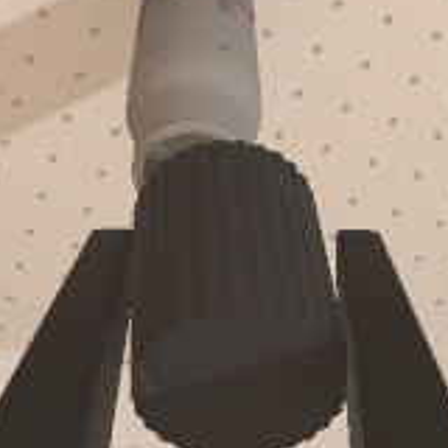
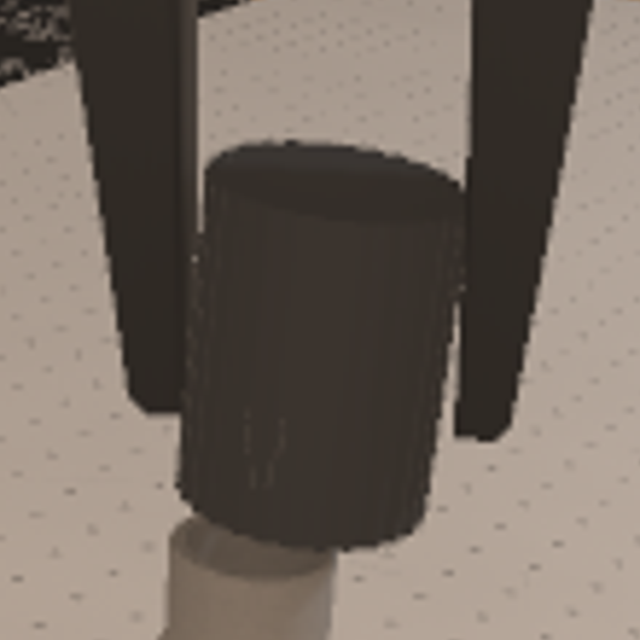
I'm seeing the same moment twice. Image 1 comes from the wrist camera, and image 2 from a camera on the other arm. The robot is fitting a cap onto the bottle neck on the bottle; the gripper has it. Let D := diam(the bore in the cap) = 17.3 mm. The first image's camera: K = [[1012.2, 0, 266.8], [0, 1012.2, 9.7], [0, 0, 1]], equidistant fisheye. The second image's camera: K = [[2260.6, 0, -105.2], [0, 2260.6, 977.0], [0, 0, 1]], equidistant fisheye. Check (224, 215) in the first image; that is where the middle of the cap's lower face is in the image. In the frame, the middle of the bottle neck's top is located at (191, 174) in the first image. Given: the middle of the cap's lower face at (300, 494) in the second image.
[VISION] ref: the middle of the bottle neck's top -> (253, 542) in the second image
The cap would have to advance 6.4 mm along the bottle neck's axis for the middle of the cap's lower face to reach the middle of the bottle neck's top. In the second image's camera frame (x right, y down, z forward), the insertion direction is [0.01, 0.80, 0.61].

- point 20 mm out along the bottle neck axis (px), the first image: (189, 274)
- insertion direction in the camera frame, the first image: [-0.05, -0.43, 0.90]
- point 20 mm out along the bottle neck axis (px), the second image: (267, 343)
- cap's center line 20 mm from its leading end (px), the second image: (326, 289)
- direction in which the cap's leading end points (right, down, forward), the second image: [-0.03, 0.79, 0.62]
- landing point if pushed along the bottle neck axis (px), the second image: (295, 556)
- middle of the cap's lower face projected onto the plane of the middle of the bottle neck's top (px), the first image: (224, 186)
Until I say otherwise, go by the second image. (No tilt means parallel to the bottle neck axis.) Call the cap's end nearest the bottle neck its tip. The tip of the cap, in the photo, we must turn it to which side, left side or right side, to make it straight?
right
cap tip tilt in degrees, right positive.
-3
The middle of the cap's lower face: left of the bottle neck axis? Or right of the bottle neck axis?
right
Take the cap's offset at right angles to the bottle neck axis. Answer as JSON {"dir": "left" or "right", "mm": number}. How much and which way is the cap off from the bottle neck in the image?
{"dir": "right", "mm": 4.0}
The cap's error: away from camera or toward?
Toward the camera.
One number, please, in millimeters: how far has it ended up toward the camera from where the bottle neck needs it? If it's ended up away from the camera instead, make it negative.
+2.3 mm
